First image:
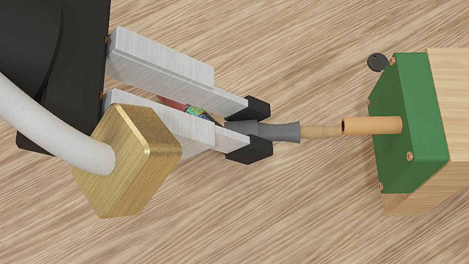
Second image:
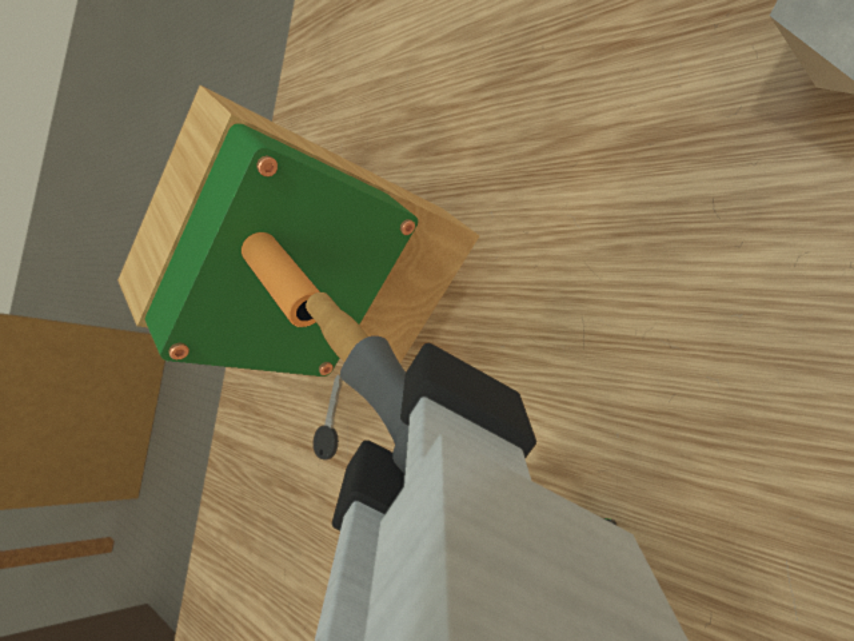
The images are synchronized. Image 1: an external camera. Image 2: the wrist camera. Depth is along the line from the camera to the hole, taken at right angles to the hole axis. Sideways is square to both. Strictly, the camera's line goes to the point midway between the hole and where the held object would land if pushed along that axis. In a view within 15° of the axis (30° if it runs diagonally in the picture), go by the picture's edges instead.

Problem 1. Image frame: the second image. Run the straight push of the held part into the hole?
Not yet. Move the held part 0.0037 m left and 0.0029 m away from the camera. Then push it straight in.
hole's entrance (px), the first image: [342, 125]
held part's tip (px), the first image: [339, 131]
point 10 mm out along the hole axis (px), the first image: [328, 126]
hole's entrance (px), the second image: [308, 310]
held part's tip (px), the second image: [317, 302]
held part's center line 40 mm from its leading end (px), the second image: [386, 386]
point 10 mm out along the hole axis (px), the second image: [322, 328]
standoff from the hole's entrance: 0.0028 m
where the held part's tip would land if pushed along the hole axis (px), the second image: [313, 297]
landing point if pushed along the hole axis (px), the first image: [343, 131]
